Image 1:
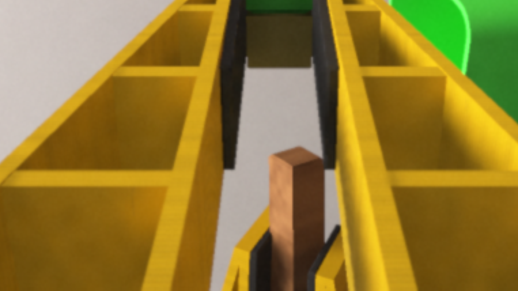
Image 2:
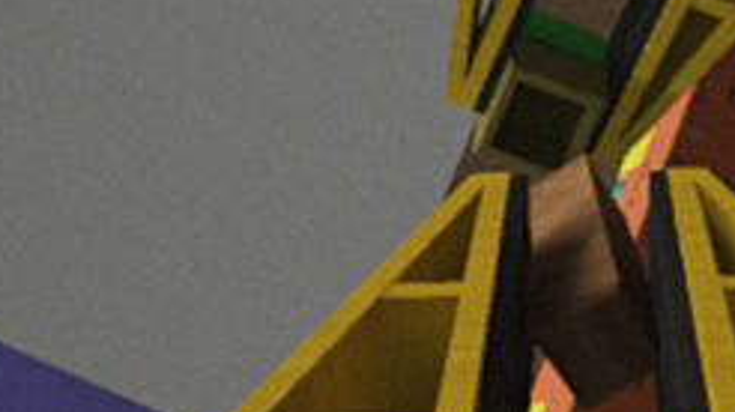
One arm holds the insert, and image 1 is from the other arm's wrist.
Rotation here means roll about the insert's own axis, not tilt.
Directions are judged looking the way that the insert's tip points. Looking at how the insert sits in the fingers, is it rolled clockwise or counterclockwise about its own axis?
Counterclockwise
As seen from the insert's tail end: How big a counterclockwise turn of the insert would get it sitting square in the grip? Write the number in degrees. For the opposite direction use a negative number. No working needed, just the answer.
-31
